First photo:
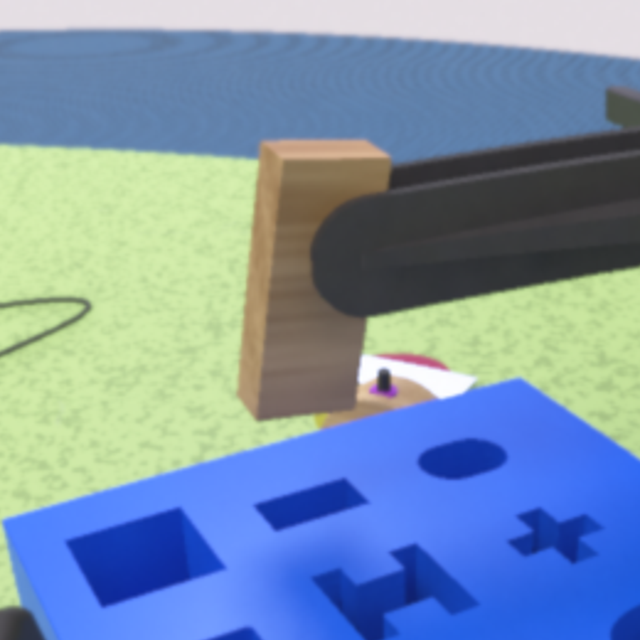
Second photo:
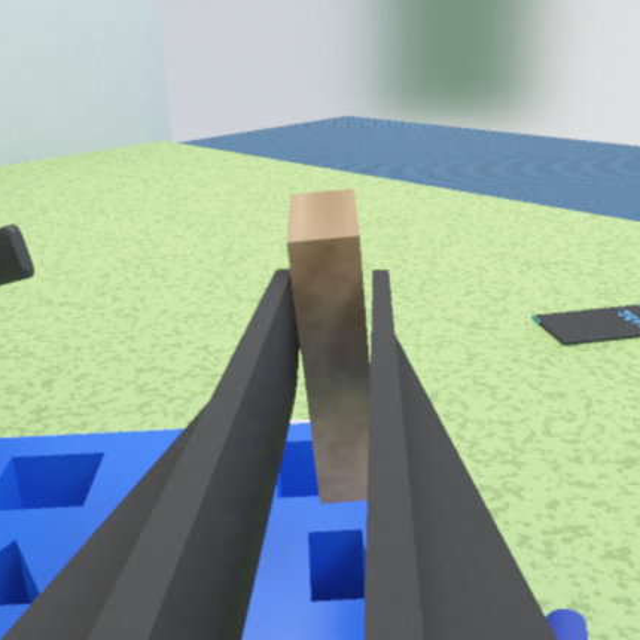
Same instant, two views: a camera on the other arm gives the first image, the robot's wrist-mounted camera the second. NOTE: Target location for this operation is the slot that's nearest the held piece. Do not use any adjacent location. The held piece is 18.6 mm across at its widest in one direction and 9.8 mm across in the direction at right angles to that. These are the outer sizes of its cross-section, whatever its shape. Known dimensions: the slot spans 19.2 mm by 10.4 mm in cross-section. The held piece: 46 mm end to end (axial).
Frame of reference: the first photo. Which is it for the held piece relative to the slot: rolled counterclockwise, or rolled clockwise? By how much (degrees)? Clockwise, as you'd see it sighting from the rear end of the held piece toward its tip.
3° clockwise
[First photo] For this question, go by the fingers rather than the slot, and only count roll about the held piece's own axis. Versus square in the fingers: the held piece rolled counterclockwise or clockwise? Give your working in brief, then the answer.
Across its tip, its midline runs from (246, 408) to (343, 397)
Square in the fingers, that would run from (245, 406) to (345, 398)
So it's rolled about 4° counterclockwise
Answer: counterclockwise
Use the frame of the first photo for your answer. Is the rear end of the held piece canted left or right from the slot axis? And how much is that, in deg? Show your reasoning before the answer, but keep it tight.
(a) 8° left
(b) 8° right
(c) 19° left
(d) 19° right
Tip at (295, 402)
30 mm back along its center line: (314, 242)
If it were straight, that would be at (288, 240)
The difference has a component of 25.2 px right
At about 6.09 px/mm, that's 25.2 / 6.09 = 4.1 mm
Its rear end leans asin(4.1 / 30) = 8° that way, so its tip points left
Answer: b
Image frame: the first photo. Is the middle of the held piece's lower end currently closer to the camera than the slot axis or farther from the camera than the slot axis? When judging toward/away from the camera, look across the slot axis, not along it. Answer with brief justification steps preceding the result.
The first photo: tip at (295, 402), slot at (311, 503)
The second photo: tip at (348, 465), slot at (338, 563)
Let g be the gap along the axis, d the offset away from the first photo's camera, and s the offset to the right in the first photo
s ≈ -1.9 mm
In the first photo it looks 17.8 mm out along the axis: 0.85 g + 0.53 d = 17.8
In the second photo it looks 2.4 mm across the axis (right is positive): 0.93 d - 0.37 s = 2.4
Solving: g = 19.8 mm, d = 1.8 mm
Answer: farther
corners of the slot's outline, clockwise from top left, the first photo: (251, 504), (344, 477), (371, 502), (275, 532)
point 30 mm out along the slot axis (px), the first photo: (304, 354)
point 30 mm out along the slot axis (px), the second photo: (333, 416)
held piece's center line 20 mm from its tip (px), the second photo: (338, 367)
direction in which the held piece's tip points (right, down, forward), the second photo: [0.09, 0.86, 0.50]
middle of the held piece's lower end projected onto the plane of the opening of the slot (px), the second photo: (350, 559)
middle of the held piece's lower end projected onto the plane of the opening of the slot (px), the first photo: (300, 499)
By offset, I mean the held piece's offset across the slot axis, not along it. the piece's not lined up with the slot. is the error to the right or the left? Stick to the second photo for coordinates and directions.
to the right
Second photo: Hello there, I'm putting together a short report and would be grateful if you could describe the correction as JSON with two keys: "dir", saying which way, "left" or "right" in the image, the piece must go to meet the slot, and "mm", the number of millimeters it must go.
{"dir": "left", "mm": 2.4}
